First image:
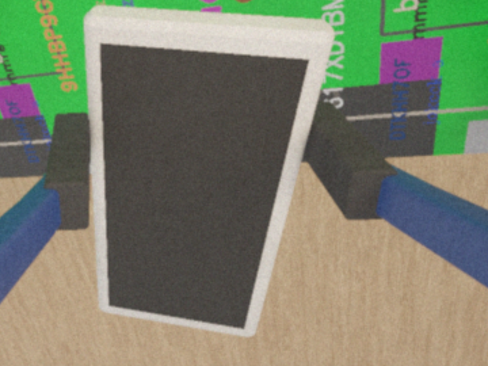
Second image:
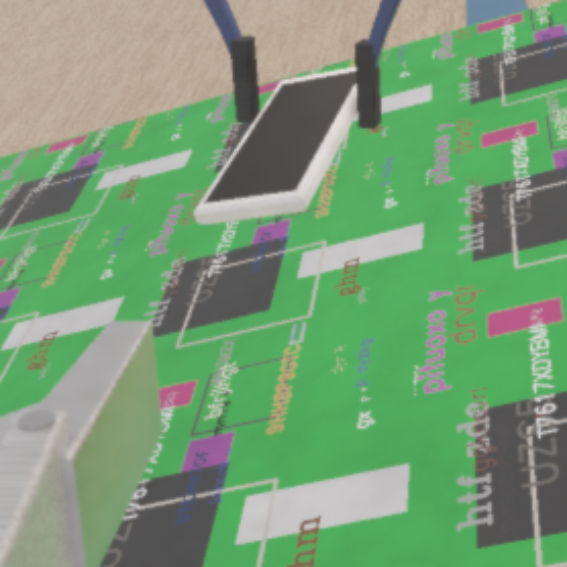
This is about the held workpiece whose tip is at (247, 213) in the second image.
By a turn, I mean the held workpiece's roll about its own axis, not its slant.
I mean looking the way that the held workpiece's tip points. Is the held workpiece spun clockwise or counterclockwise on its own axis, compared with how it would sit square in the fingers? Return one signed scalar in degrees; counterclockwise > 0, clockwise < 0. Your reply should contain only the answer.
-13

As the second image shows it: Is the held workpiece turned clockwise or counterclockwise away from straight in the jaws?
Counterclockwise

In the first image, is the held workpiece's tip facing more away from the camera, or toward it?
Away

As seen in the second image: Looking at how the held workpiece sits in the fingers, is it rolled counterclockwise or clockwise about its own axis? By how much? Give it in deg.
13° counterclockwise
